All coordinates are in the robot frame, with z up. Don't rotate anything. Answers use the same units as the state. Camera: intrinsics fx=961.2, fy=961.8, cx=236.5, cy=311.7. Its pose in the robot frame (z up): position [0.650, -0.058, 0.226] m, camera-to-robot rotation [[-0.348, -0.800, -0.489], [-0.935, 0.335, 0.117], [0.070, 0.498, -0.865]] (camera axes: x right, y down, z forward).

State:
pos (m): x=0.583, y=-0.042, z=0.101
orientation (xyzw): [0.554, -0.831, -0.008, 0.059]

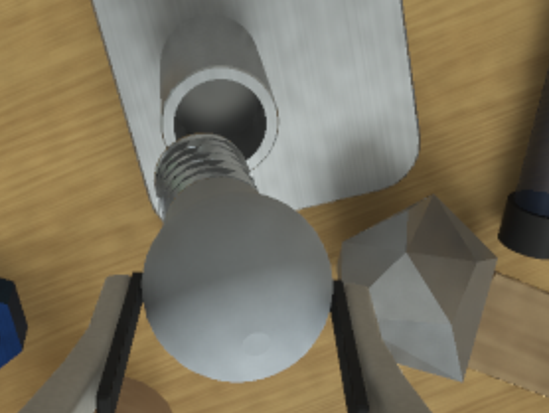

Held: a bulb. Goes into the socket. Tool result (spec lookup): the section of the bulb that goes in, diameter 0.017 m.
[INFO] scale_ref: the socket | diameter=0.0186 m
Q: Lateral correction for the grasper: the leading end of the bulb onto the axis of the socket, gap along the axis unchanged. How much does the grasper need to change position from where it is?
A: x=-0.001, y=-0.005, z=0.000

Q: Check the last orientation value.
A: [0.554, -0.831, -0.008, 0.059]

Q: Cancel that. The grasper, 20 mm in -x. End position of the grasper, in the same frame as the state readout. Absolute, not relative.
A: x=0.563, y=-0.042, z=0.101
